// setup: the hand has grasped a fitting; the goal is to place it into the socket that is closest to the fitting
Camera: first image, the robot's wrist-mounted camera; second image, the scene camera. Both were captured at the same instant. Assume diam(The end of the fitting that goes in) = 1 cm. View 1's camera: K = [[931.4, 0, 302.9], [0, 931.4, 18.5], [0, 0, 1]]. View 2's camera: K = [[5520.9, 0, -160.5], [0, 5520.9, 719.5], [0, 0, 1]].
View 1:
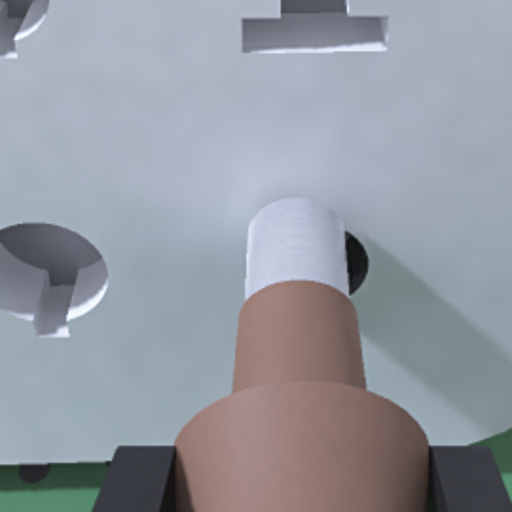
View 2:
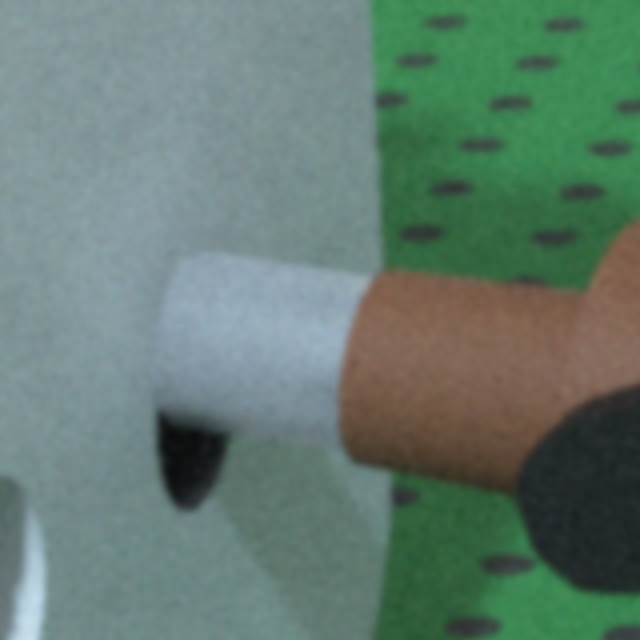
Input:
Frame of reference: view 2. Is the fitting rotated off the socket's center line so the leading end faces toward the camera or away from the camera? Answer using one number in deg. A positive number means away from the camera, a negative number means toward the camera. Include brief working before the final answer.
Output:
Leading end at (185, 336)
20 mm back along its center line: (516, 390)
If it were straight, that would be at (517, 366)
The difference has a component of 1.6 px away from the camera
At about 5.81 px/mm, that's 1.6 / 5.81 = 0.3 mm
Its rear end leans asin(0.3 / 20) = 1° that way, so its leading end points toward the camera
So: -1
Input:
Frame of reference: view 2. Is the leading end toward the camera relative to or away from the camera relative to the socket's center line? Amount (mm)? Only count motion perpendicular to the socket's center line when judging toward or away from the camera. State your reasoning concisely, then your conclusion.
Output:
View 2: leading end at (185, 336), socket at (196, 410)
View 1: leading end at (295, 231), socket at (313, 266)
Let g be the gap along the axis, d the offset away from view 2's camera, and s the offset downward in view 2
s ≈ -4.2 mm
In view 2 it looks -1.0 mm out along the axis: 0.93 g + 0.37 d = -1.0
In view 1 it looks -1.6 mm across the axis (right is positive): 0.9 d - 0.44 s = -1.6
Solving: g = 0.4 mm, d = -3.8 mm
So: Toward, 3.8 mm
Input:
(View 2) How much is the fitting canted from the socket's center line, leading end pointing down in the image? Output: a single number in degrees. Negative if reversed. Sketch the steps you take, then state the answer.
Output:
Leading end at (185, 336)
20 mm back along its center line: (516, 390)
If it were straight, that would be at (517, 366)
The difference has a component of 24.2 px down in the image
At about 18.04 px/mm, that's 24.2 / 18.04 = 1.3 mm
Its rear end leans asin(1.3 / 20) = 4° that way, so its leading end points up in the image
So: -4
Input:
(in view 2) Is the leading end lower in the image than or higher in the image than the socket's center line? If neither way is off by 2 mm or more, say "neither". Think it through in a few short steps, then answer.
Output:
Leading end at (185, 336), socket at (196, 410)
Gap along the axis ≈ 0.4 mm
Pushed straight in, it lands at (178, 336)
Its miss has a component of 72.6 px up in the image
Scale that way ≈ 17.45 px/mm
Offset = 72.6 / 17.45 = 4.2 mm
So: Higher
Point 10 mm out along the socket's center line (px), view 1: (318, 339)
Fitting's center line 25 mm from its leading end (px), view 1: (300, 455)
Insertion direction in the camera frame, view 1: [-0.04, -0.47, 0.88]
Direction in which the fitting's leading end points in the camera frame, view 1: [-0.02, -0.53, 0.85]
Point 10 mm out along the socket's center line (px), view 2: (358, 426)
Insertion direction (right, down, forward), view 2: [-0.90, -0.11, 0.43]
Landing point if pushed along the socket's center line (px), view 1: (295, 228)
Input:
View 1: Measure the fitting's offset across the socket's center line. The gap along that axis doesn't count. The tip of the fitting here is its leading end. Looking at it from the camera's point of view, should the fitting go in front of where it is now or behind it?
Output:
behind
